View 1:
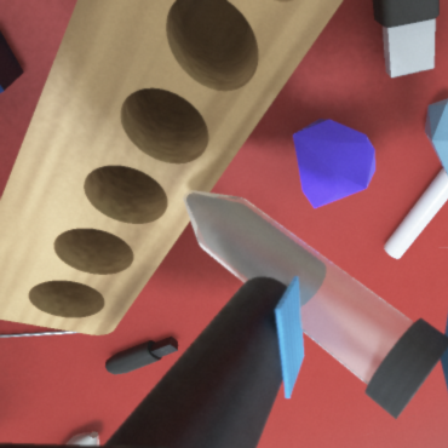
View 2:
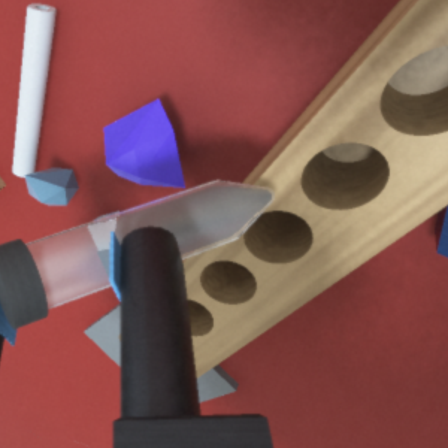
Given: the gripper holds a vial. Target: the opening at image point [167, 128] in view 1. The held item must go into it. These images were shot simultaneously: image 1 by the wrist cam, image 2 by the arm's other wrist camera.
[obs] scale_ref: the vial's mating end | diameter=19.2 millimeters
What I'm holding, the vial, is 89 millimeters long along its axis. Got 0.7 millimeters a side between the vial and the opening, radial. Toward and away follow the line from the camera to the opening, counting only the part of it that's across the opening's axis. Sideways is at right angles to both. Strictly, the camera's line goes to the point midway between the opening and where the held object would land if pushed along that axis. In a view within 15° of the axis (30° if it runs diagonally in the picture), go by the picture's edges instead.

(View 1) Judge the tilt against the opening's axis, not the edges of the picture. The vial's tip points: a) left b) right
a
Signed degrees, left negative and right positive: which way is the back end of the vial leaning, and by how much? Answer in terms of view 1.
+34°
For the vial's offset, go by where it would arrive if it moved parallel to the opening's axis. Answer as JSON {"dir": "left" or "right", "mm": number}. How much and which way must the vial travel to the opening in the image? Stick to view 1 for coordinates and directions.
{"dir": "left", "mm": 7.8}
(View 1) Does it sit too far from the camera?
Yes.
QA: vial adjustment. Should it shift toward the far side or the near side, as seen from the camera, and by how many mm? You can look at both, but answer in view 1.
Near side, 16.6 mm
